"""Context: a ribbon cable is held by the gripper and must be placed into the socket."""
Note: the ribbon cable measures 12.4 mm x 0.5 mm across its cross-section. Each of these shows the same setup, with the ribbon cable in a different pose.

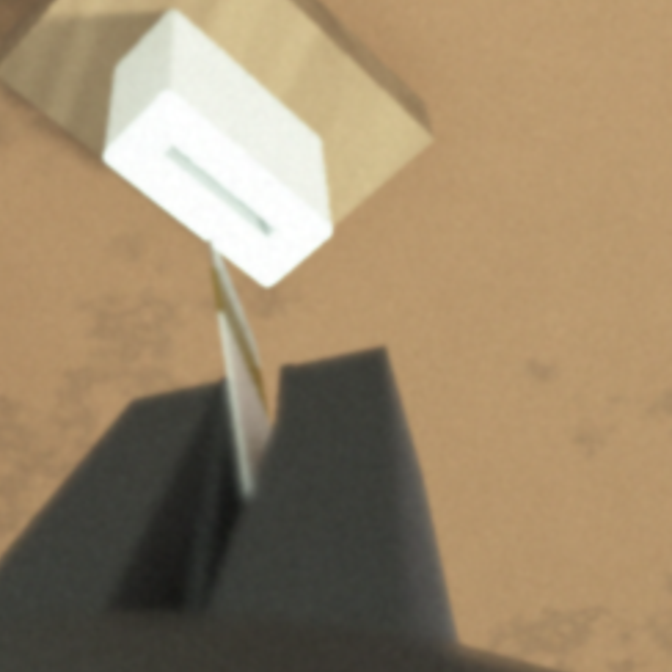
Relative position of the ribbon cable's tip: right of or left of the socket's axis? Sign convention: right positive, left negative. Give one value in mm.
1
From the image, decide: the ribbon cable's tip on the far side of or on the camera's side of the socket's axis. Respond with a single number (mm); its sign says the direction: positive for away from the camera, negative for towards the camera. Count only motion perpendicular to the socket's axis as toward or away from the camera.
1
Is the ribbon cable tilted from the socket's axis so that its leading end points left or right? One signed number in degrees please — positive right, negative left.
-5
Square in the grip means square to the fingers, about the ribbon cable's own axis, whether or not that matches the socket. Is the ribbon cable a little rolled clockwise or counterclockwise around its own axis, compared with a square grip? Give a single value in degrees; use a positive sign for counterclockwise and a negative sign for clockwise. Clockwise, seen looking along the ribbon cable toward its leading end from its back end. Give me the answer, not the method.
0
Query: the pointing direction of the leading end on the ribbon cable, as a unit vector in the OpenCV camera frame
[-0.15, -0.70, 0.69]

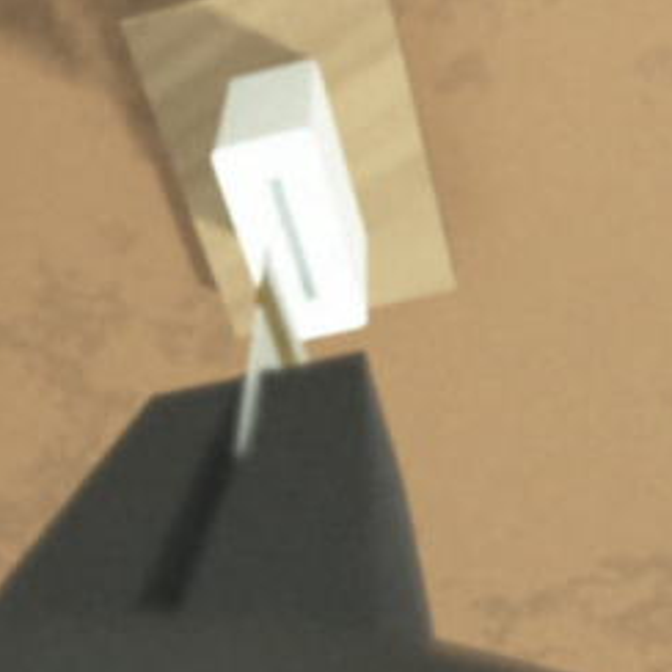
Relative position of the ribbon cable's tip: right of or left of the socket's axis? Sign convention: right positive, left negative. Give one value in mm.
0
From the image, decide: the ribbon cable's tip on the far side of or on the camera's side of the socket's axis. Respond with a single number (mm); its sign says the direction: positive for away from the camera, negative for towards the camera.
0
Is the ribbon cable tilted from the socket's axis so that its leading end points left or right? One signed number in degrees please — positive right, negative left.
0
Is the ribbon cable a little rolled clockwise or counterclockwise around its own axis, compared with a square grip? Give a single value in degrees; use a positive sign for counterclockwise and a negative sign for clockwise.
0
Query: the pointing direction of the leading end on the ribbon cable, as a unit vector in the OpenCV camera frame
[0.03, -0.62, 0.78]

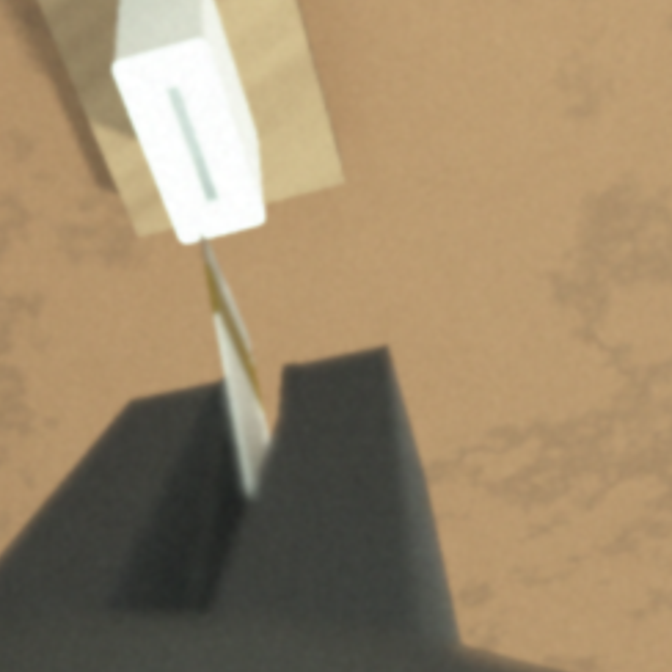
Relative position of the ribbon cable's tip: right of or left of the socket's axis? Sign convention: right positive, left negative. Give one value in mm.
3
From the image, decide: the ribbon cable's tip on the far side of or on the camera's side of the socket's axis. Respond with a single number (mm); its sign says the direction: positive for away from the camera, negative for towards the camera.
-1
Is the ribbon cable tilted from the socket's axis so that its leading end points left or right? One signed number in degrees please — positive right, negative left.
-6
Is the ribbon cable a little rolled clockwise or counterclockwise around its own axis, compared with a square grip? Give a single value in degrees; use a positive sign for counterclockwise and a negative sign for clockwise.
-1
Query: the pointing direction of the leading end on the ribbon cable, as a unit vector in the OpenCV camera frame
[-0.18, -0.74, 0.65]

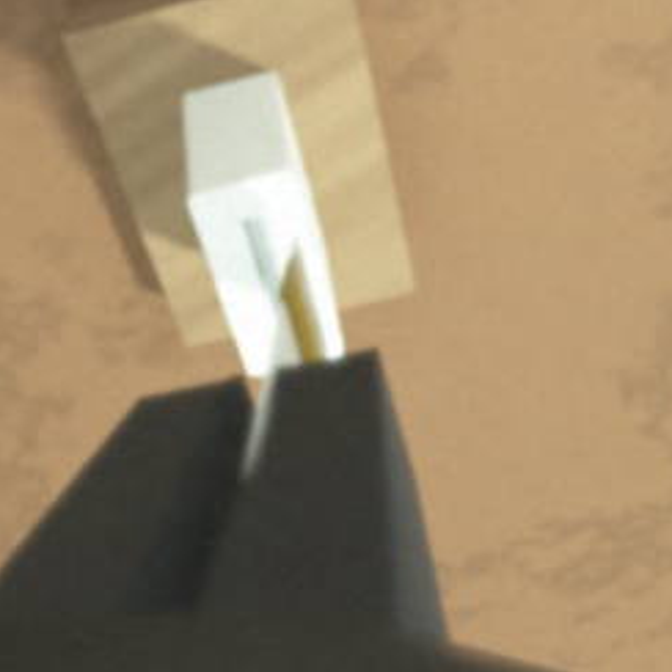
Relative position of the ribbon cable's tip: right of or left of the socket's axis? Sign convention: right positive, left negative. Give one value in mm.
3
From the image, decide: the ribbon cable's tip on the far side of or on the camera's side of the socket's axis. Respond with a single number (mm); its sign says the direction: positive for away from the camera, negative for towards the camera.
-1
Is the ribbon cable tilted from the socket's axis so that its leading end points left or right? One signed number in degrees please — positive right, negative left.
11
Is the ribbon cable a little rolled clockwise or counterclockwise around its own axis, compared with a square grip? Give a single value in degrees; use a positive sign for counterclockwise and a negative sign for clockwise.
-3
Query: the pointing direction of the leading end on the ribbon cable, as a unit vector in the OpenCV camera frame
[0.09, -0.68, 0.73]

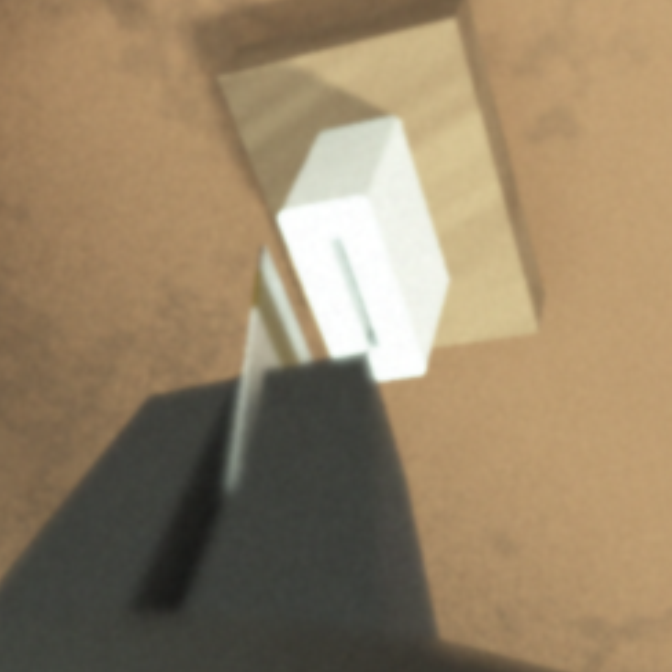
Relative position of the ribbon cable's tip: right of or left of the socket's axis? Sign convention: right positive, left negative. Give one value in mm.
-6
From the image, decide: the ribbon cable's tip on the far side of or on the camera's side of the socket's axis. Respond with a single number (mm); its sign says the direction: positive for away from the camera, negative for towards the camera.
-7
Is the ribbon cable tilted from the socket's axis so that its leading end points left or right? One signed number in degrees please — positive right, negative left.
-10
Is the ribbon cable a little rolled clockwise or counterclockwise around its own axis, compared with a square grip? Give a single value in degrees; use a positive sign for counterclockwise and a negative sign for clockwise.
3
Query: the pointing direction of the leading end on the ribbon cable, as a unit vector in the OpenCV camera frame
[0.03, -0.62, 0.78]

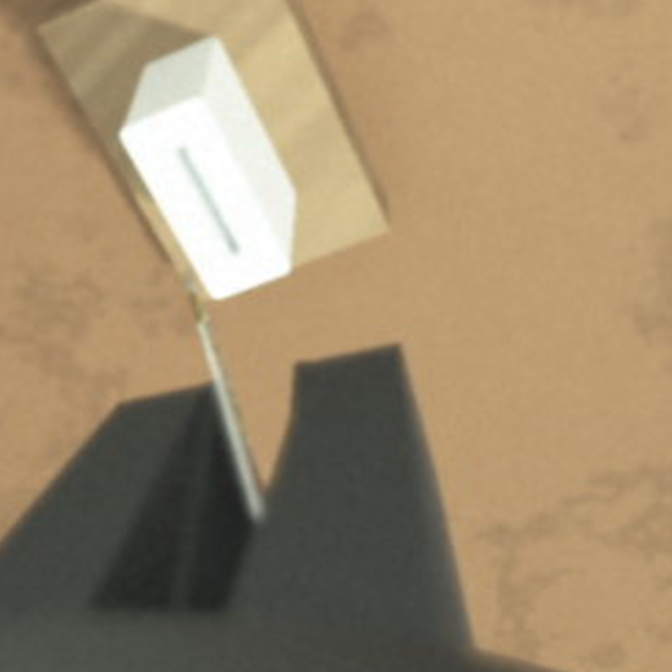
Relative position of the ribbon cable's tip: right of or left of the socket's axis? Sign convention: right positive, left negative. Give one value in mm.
2
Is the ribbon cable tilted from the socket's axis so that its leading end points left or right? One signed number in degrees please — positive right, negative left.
-12
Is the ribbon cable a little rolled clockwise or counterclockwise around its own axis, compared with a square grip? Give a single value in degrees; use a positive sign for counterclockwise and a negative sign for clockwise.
0
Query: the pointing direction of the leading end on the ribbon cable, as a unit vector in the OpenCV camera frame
[-0.21, -0.53, 0.82]

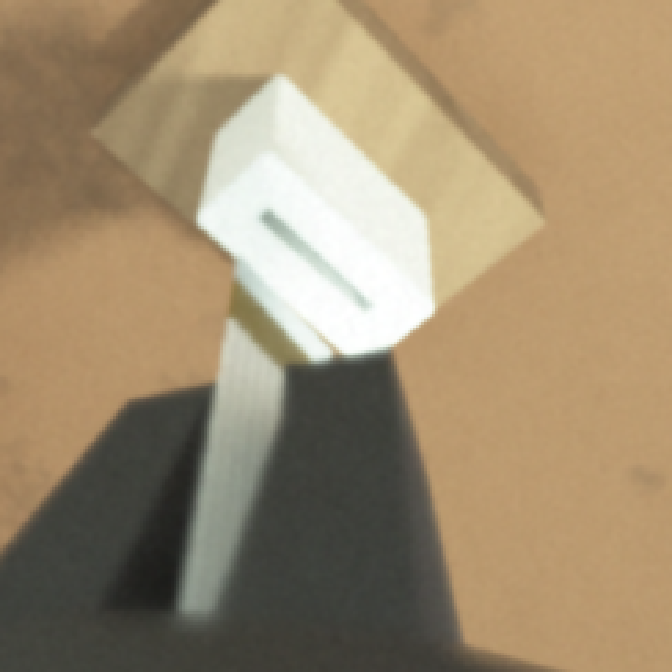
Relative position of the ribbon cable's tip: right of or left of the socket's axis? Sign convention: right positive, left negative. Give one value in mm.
-3
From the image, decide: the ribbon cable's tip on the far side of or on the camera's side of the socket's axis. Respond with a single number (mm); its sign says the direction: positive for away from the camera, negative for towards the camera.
3
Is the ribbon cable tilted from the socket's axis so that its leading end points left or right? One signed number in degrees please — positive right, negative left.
0
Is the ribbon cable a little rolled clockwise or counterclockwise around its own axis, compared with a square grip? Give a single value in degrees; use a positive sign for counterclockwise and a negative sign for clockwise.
23
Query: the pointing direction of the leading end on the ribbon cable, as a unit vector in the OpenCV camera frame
[0.03, -0.62, 0.78]

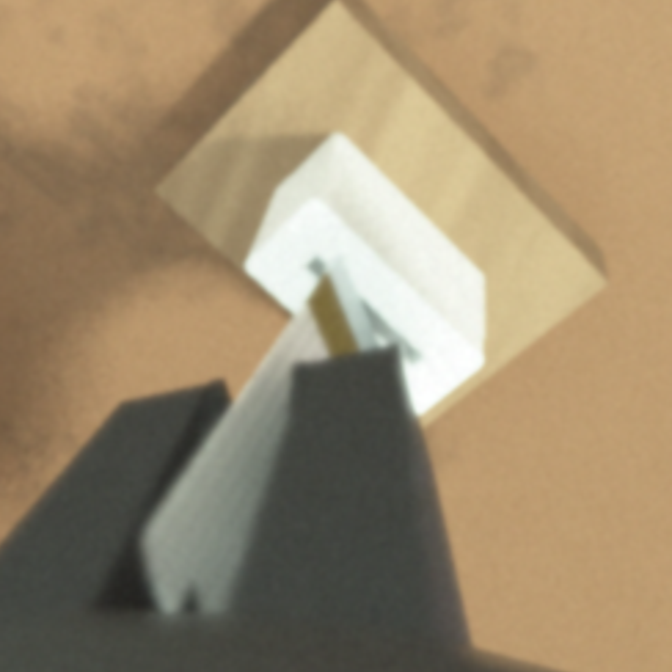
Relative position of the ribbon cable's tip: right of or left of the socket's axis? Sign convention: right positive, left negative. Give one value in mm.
0
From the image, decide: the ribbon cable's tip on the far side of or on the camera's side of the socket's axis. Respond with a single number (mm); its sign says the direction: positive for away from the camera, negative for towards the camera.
0
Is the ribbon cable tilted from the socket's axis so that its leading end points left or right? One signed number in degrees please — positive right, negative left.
9
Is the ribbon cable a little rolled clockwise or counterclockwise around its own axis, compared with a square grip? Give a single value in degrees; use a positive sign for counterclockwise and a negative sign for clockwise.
7
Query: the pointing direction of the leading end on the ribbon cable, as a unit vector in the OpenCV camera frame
[0.29, -0.53, 0.80]
